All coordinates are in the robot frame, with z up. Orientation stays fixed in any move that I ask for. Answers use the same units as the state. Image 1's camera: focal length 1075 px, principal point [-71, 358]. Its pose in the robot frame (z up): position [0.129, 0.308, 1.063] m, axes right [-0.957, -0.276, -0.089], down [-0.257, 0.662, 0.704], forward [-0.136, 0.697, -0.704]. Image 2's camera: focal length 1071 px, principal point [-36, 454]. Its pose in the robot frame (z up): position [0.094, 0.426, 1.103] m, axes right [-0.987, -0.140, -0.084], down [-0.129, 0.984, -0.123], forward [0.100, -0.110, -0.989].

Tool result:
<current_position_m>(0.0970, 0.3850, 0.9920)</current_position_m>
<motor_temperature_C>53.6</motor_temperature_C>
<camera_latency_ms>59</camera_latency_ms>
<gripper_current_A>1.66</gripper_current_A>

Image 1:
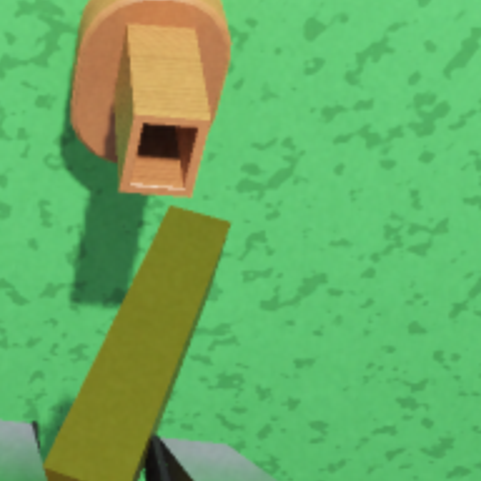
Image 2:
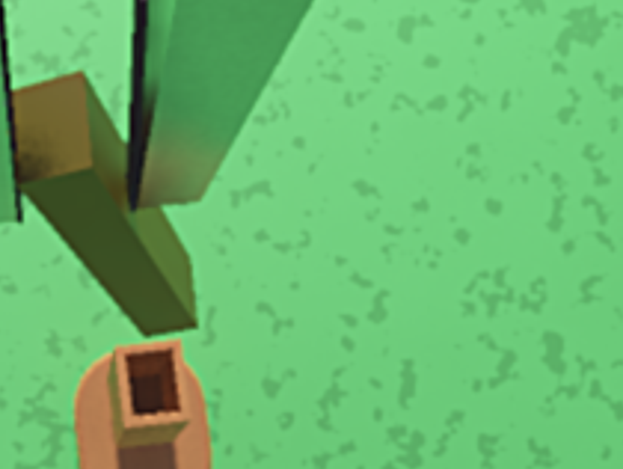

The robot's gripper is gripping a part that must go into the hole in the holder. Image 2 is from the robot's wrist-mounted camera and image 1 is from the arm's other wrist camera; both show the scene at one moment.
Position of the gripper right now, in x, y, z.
(0.0970, 0.3850, 0.9920)
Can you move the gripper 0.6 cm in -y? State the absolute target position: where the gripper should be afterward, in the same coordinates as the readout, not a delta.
(0.0970, 0.3790, 0.9920)
